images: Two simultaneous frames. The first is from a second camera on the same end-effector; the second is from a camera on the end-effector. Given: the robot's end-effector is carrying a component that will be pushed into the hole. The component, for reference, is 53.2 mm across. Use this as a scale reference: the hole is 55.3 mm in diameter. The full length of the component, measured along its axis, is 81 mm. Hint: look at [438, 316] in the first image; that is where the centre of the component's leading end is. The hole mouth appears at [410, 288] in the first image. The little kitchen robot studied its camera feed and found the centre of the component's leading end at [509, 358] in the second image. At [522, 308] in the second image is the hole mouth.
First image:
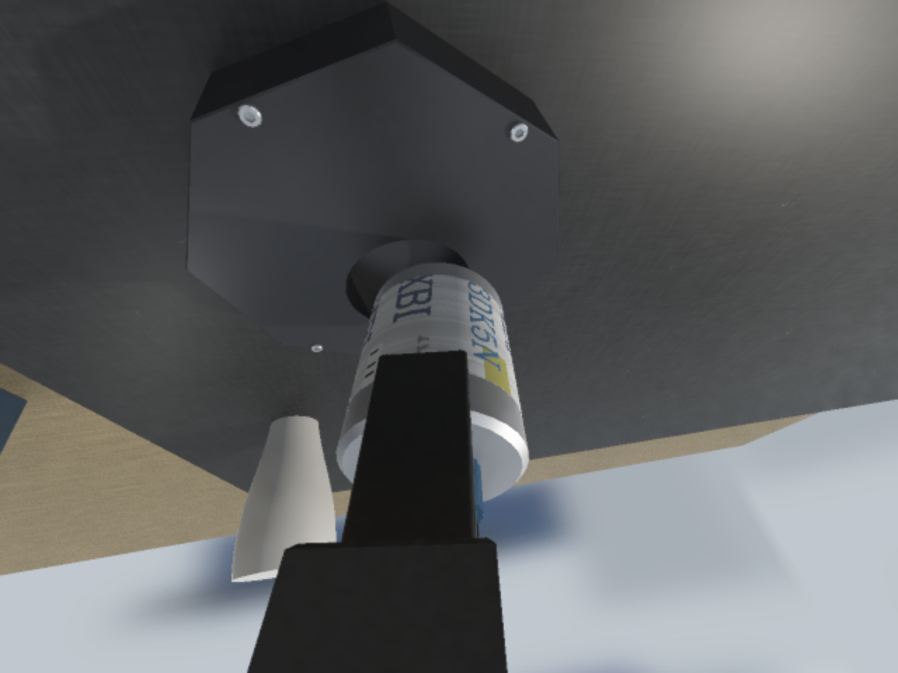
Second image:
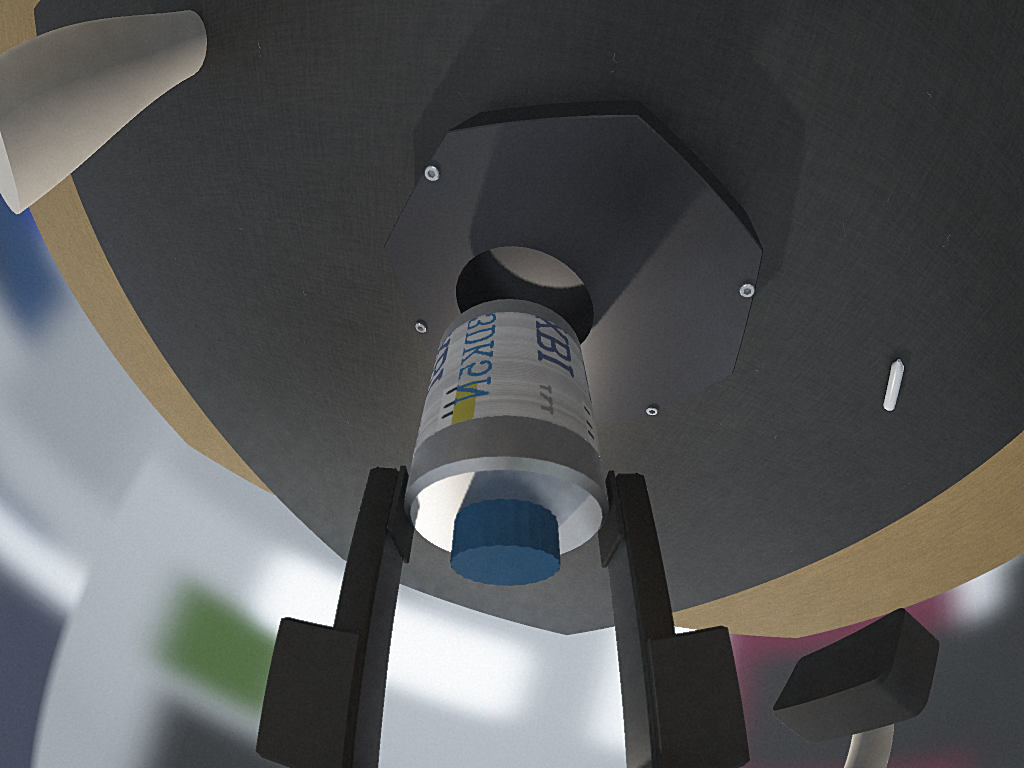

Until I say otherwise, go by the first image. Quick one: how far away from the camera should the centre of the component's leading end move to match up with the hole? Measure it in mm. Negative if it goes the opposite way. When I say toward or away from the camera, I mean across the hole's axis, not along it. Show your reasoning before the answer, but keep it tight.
The first image: leading end at [438, 316], hole at [410, 288]
The second image: leading end at [509, 358], hole at [522, 308]
Let g be the gap along the axis, d the offset away from the first image's camera, and s the offset to the right in the first image
s ≈ 9.9 mm
In the first image it looks 12.9 mm out along the axis: 0.75 g + 0.66 d - 0.03 s = 12.9
In the second image it looks 2.9 mm across the axis (right is positive): -0.96 d + 0.27 s = 2.9
Solving: g = 17.8 mm, d = -0.2 mm
Final answer: 0.2

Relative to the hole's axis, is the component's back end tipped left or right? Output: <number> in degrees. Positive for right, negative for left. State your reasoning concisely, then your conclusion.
Leading end at [438, 316]
20 mm back along its center line: [437, 349]
If it were straight, that would be at [446, 356]
The difference has a component of 8.0 px left
At about 2.61 px/mm, that's 8.0 / 2.61 = 3.1 mm
Its back end leans asin(3.1 / 20) = 9° that way, so its leading end points right
Final answer: -9

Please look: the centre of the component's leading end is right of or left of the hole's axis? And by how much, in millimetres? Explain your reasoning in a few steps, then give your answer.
Leading end at [438, 316], hole at [410, 288]
Gap along the axis ≈ 17.8 mm
Pushed straight in, it lands at [432, 284]
Its miss has a component of 22.4 px right
Scale that way ≈ 2.25 px/mm
Offset = 22.4 / 2.25 = 10.0 mm
Final answer: 10.0 mm right

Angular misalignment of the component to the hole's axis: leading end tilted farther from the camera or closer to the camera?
farther
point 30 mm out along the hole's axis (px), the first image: [418, 344]
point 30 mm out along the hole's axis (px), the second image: [499, 363]
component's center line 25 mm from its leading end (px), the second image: [508, 405]
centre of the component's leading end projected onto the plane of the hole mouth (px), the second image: [522, 327]
